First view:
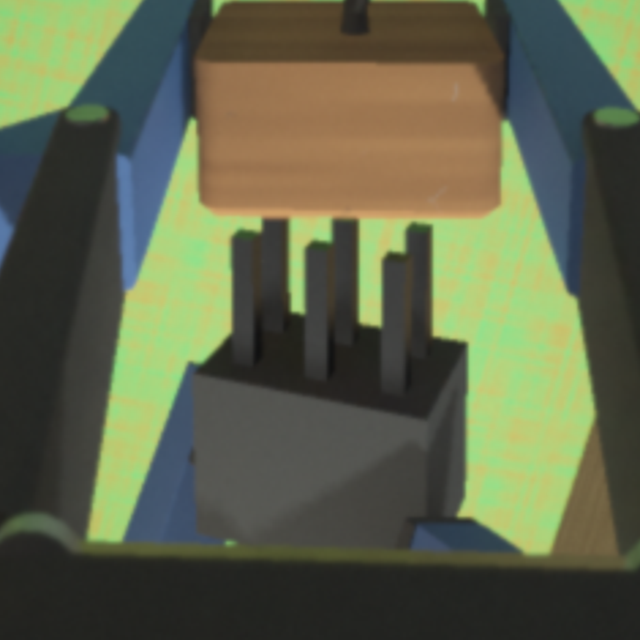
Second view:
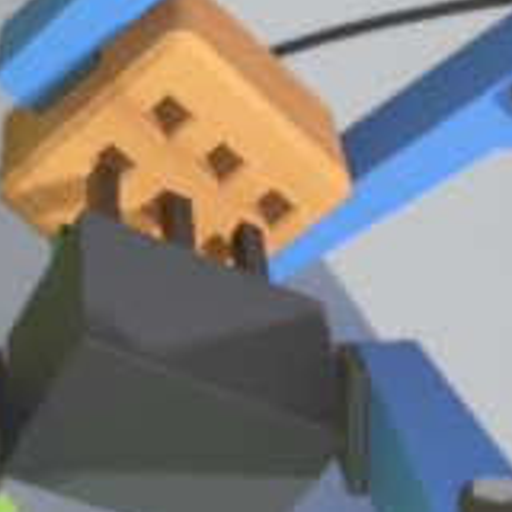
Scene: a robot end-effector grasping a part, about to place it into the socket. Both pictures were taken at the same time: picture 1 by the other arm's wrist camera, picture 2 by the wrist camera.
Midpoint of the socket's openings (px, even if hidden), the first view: [355, 176]
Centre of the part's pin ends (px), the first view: [332, 230]
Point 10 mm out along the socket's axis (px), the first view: [355, 240]
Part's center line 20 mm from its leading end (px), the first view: [333, 352]
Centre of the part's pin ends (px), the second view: [156, 233]
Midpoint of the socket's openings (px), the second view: [191, 189]
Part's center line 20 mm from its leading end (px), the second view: [162, 316]
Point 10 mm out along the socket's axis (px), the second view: [195, 226]
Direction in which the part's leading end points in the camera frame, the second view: [0.01, -0.62, 0.78]
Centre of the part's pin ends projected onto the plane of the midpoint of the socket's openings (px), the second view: [153, 194]
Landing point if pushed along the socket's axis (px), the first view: [332, 165]
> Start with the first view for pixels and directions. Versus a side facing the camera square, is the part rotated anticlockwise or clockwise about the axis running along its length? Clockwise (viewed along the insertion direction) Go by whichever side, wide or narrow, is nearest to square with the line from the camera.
Anticlockwise
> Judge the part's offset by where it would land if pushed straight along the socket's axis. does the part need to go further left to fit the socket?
no
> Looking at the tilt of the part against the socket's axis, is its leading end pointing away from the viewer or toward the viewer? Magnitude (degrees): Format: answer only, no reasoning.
0°
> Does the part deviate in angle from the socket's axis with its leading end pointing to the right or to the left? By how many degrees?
0°
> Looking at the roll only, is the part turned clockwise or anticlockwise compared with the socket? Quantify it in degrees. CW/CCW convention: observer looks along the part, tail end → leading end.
Anticlockwise, 19°
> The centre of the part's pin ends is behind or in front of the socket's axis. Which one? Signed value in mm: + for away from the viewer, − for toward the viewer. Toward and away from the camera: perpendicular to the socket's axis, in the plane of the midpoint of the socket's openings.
4.9
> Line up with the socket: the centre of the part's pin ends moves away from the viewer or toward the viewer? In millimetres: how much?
Toward, 4.9 mm
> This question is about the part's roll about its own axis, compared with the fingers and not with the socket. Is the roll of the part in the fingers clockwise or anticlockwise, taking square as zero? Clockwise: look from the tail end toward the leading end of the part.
Clockwise
